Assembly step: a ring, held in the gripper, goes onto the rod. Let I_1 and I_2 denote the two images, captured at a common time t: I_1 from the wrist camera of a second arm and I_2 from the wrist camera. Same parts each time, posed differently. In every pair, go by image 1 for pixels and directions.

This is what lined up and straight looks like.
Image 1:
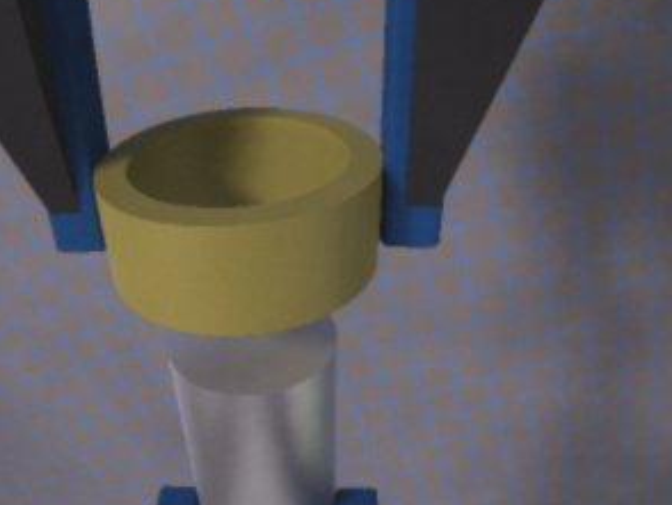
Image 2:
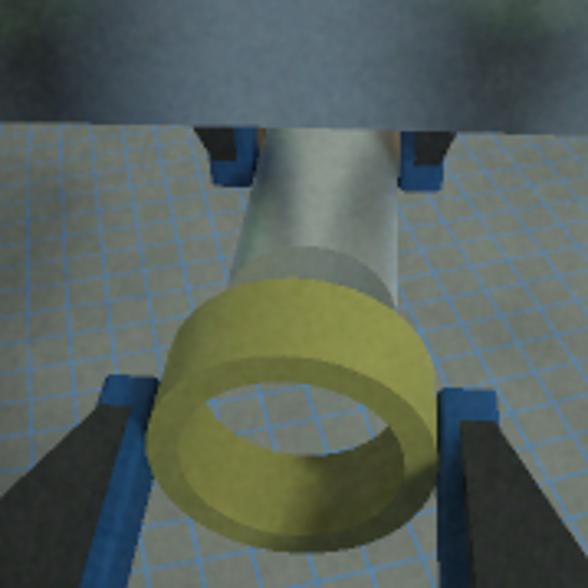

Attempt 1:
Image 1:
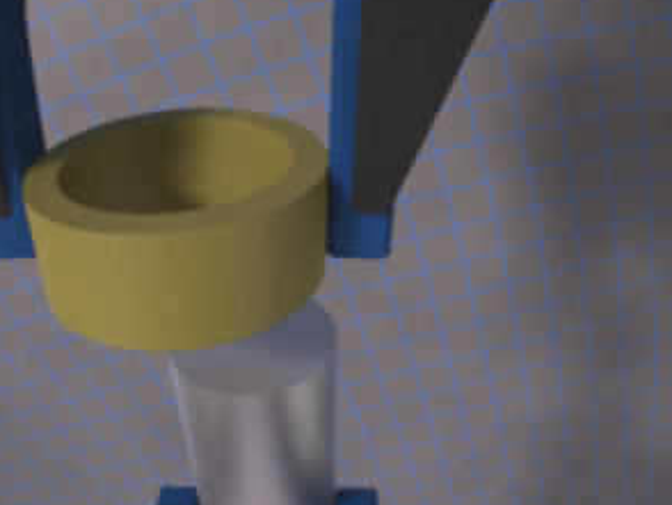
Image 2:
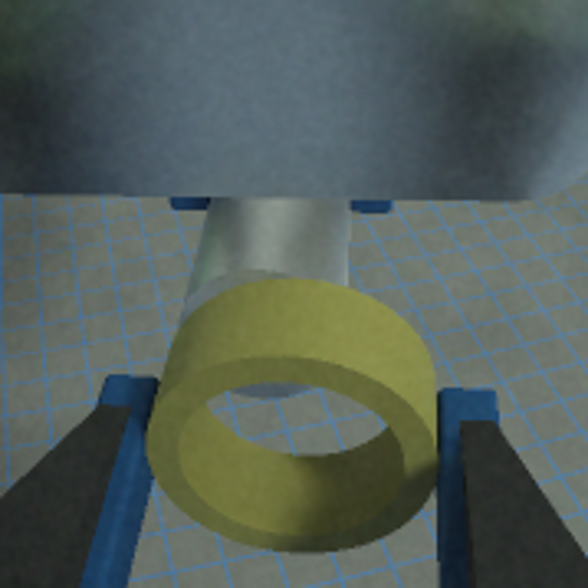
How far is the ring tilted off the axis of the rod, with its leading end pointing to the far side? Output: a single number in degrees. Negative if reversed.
0
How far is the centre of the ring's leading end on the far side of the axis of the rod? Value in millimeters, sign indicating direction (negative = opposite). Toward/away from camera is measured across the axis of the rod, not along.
-3.8

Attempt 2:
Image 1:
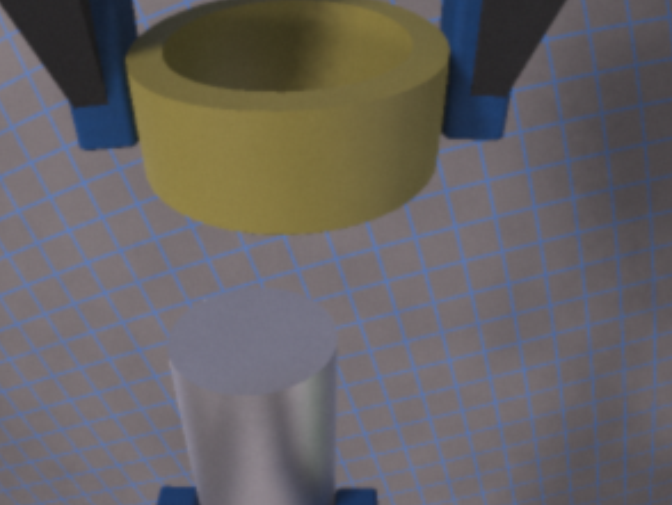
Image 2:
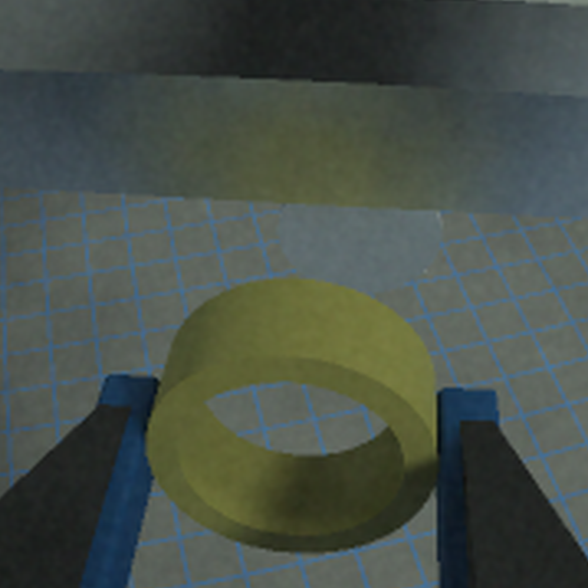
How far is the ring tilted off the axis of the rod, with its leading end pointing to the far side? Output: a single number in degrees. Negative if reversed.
8
